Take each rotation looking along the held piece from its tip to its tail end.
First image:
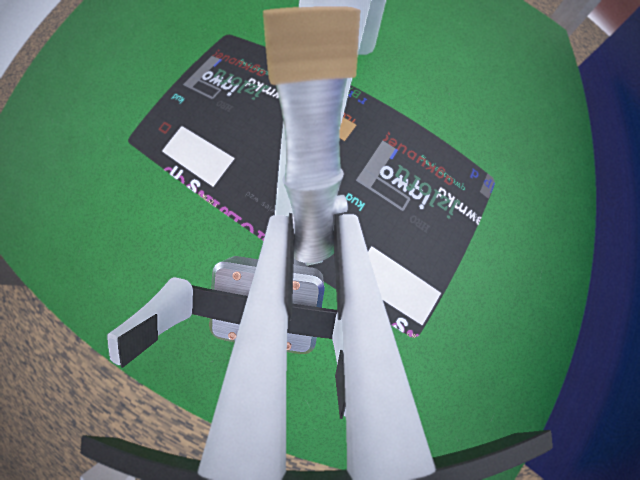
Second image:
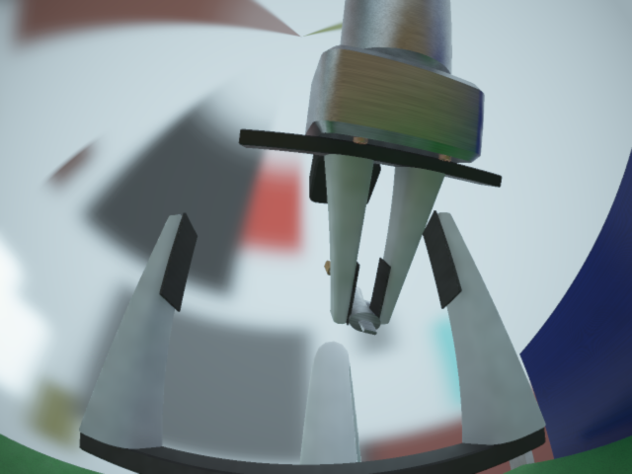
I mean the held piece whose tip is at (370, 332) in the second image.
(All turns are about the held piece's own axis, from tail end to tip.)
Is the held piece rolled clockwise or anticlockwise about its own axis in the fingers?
clockwise
